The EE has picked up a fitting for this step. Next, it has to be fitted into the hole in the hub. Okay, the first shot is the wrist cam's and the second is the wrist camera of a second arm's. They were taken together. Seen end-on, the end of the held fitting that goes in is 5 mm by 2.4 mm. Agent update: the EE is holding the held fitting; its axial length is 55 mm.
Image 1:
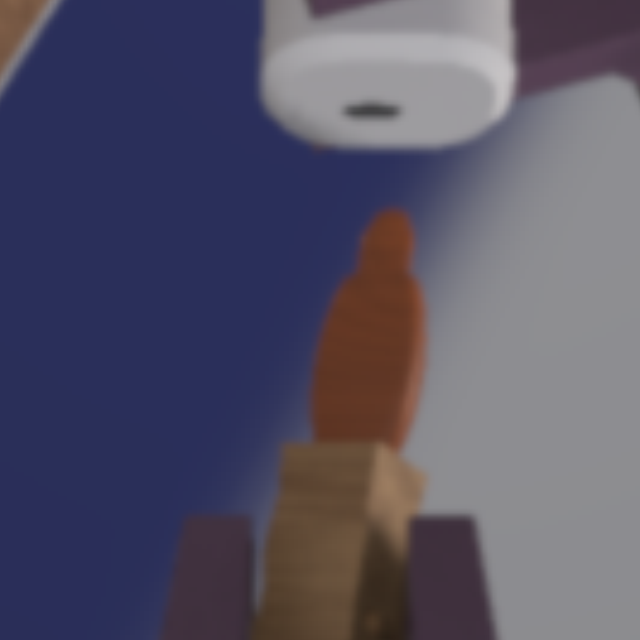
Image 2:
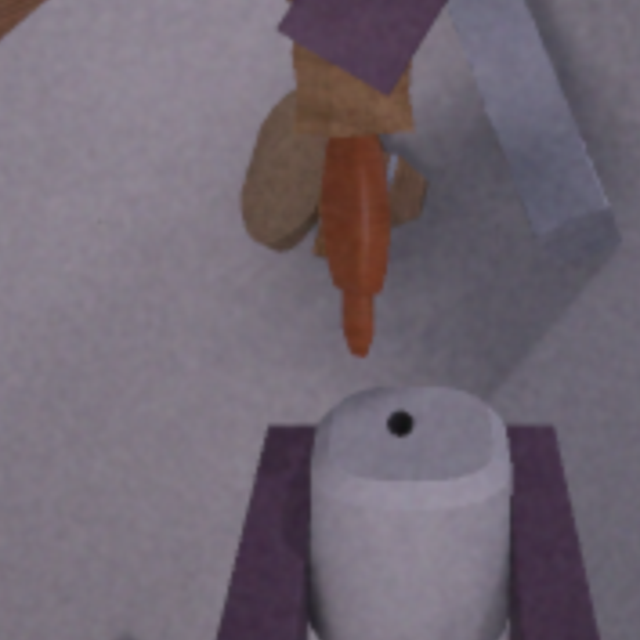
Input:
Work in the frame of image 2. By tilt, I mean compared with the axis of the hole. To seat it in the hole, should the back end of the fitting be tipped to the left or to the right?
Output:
right
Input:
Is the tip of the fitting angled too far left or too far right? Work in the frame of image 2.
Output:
Too far right
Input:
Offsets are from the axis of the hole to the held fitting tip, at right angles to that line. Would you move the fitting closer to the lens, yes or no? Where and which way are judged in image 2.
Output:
No
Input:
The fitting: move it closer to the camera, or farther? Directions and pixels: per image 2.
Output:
Farther
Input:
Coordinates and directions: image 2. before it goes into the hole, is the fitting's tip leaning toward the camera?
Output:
yes
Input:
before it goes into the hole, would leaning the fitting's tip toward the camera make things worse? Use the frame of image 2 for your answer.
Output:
yes
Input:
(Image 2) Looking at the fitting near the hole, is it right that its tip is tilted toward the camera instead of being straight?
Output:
Yes
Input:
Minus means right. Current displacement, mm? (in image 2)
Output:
4 mm
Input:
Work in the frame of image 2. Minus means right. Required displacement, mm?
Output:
-4 mm
